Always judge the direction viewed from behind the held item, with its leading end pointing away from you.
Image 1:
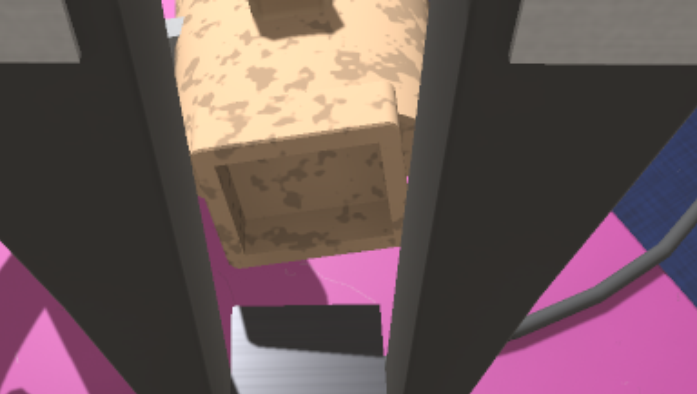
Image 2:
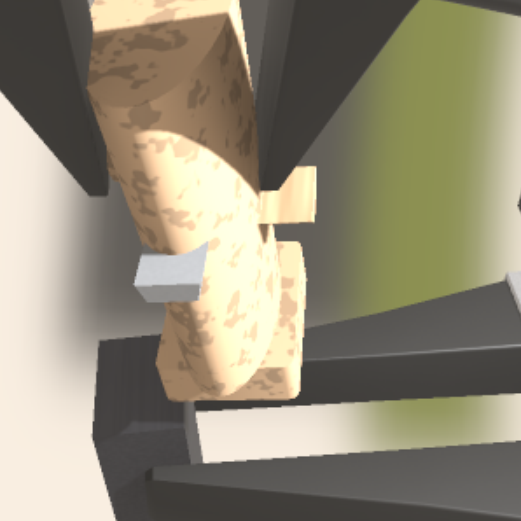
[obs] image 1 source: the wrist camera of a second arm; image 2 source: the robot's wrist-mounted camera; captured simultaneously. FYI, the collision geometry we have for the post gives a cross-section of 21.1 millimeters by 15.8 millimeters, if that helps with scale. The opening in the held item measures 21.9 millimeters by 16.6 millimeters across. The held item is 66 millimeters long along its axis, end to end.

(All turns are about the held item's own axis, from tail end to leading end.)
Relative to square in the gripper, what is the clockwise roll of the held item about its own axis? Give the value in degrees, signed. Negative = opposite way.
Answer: +10
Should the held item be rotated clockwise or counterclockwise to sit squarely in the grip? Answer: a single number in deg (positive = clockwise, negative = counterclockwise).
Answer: -10
